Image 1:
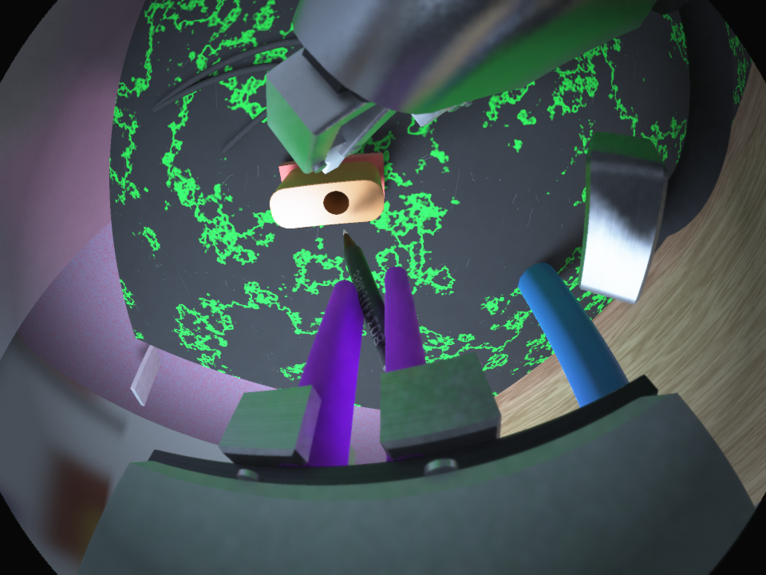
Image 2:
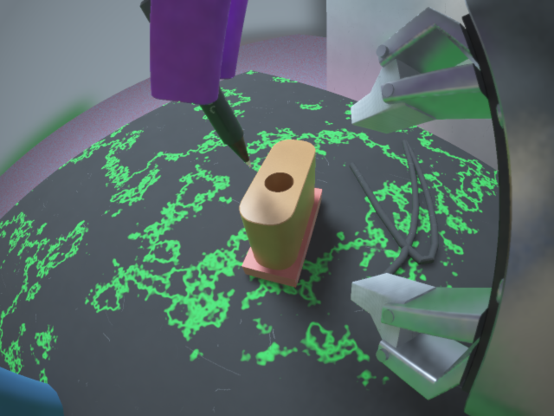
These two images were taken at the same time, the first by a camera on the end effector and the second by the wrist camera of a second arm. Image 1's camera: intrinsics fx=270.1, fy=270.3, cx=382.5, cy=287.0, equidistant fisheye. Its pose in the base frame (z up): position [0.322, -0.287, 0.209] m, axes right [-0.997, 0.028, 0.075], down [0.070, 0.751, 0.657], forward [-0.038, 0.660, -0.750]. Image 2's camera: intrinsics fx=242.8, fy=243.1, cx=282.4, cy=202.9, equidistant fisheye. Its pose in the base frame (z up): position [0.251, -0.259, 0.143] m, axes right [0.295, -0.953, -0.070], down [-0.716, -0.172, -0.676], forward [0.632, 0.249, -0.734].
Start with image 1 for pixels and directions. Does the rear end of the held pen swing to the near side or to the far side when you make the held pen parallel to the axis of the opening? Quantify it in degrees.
4° to the near side
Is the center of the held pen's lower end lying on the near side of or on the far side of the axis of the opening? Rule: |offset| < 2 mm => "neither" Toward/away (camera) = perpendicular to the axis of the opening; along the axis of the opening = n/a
far side
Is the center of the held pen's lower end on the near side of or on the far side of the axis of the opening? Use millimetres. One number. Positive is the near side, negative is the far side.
-11.8
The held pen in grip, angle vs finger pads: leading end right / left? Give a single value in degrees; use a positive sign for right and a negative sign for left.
-12
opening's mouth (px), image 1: (336, 203)
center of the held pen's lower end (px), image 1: (343, 229)
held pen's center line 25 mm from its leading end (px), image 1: (353, 256)
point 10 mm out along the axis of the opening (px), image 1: (334, 209)
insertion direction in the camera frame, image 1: [-0.07, -0.66, 0.75]
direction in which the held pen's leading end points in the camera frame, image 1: [-0.31, -0.71, 0.63]
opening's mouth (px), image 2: (279, 181)
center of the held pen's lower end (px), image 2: (250, 166)
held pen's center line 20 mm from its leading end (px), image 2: (235, 139)
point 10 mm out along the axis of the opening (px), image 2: (277, 167)
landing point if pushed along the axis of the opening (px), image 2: (254, 183)
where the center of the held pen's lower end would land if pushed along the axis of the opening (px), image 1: (344, 221)
